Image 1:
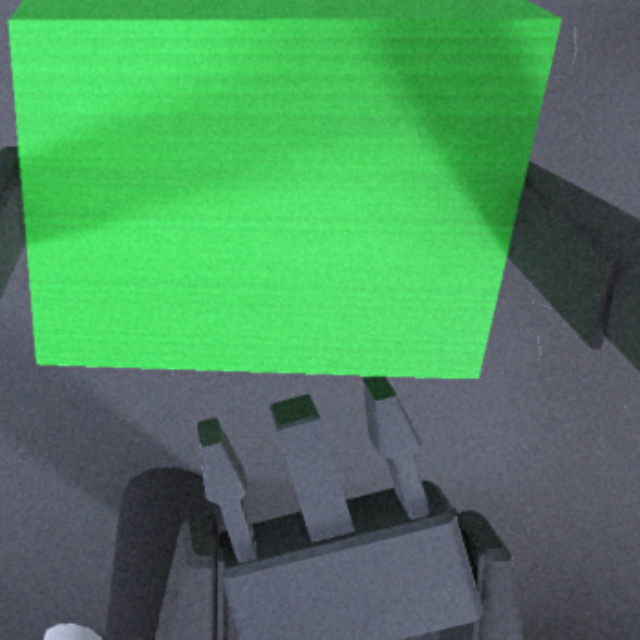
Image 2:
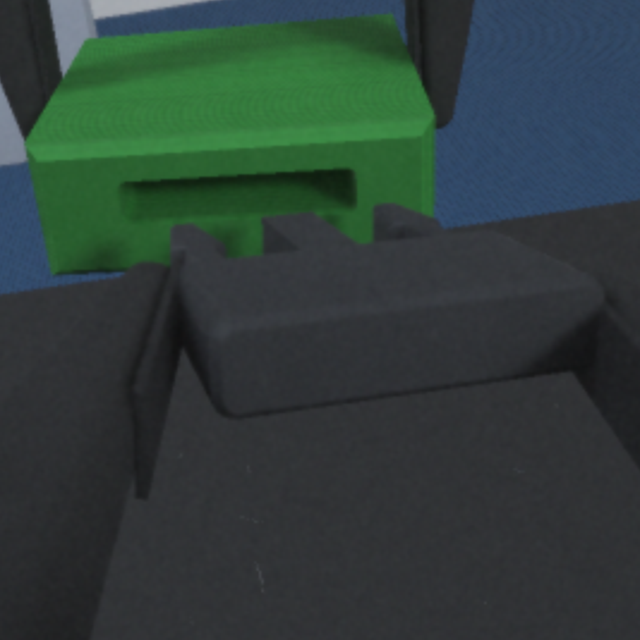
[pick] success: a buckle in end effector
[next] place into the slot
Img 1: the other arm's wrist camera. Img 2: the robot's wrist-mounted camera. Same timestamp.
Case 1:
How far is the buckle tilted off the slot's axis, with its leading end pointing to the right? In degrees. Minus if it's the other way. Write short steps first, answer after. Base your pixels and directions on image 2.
Leading end at [286, 238]
30 mm back along its center line: [367, 305]
If it were straight, that would be at [290, 372]
The difference has a component of 74.1 px to the right
At about 8.96 px/mm, that's 74.1 / 8.96 = 8.3 mm
Its back end leans asin(8.3 / 30) = 16° that way, so its leading end points to the left
Answer: -16
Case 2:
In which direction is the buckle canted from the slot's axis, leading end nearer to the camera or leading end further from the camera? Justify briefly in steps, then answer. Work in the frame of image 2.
Leading end at [286, 238]
30 mm back along its center line: [367, 305]
If it were straight, that would be at [290, 372]
The difference has a component of 57.3 px nearer to the camera
At about 7.2 px/mm, that's 57.3 / 7.2 = 8.0 mm
Its back end leans asin(8.0 / 30) = 15° that way, so its leading end points further from the camera
Answer: Further
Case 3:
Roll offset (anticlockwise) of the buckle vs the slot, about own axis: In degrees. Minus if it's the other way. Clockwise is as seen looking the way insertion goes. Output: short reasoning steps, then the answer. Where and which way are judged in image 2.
Across its leading end, its midline runs from [285, 213] to [287, 262]
Matched to the slot, that would run from [284, 213] to [289, 262]
So it's rolled about 4° clockwise
Answer: -4
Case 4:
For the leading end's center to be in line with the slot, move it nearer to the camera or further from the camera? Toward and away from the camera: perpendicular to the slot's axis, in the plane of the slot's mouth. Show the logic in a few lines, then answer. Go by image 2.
Image 2: leading end at [286, 238], slot at [236, 197]
Image 1: leading end at [293, 409], slot at [250, 332]
Let g be the gap along the axis, d the offset away from image 2's camera, and s the offset to the right in image 2
s ≈ 7.8 mm
In image 2 it looks 5.3 mm out along the axis: 0.47 g + 0.88 d - 0.05 s = 5.3
In image 1 it looks 11.5 mm out along the axis: 0.76 g - 0.63 d - 0.17 s = 11.5
Solving: g = 15.4 mm, d = -1.8 mm
Answer: Further
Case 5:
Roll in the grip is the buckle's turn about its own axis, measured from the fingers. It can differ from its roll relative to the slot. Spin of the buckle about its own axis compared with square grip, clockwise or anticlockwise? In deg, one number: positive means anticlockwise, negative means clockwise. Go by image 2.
+3
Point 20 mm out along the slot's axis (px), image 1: [244, 422]
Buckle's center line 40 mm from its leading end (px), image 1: [355, 611]
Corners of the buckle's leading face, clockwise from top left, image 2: [169, 225], [396, 202], [397, 250], [173, 275]
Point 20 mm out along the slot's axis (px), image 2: [231, 264]
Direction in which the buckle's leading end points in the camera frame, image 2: [-0.19, -0.17, 0.97]
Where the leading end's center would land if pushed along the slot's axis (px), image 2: [285, 188]
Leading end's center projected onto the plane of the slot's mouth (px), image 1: [300, 338]
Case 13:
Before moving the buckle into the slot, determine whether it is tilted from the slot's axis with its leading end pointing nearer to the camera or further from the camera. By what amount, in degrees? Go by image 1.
Further, 10°
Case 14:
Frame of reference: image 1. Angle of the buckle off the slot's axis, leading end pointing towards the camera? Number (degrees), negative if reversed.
-10
